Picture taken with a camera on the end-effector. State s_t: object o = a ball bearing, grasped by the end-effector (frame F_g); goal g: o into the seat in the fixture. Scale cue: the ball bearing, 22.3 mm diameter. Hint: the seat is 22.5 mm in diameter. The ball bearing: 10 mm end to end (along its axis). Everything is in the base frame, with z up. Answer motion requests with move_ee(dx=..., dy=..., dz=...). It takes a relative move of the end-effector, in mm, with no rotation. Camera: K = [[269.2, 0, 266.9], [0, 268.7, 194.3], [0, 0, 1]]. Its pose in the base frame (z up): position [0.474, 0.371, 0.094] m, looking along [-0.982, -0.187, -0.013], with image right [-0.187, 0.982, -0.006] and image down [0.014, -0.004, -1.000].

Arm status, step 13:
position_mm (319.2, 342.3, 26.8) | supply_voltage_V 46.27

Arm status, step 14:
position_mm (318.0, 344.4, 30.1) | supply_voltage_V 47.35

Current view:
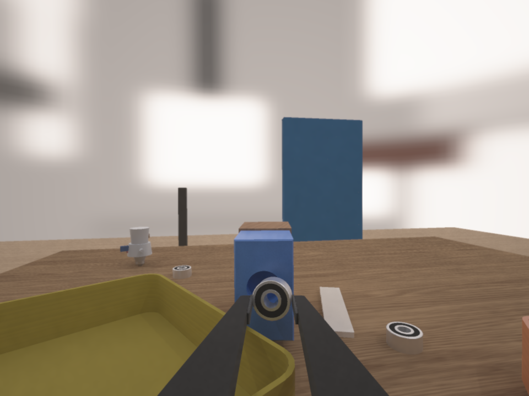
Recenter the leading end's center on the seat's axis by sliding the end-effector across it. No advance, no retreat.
move_ee(dx=1.1, dy=-6.2, dz=1.3)
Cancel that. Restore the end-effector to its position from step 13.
move_ee(dx=1.2, dy=-2.1, dz=-3.3)
